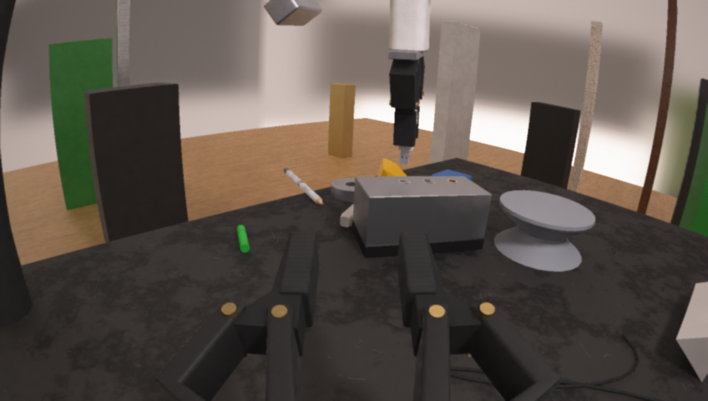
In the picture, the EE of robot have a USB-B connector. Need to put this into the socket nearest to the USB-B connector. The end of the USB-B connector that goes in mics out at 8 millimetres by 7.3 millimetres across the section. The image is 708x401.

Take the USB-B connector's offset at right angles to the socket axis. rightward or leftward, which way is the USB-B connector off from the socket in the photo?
leftward

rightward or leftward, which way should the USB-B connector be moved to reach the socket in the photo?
rightward

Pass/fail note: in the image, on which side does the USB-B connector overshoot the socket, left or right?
Left
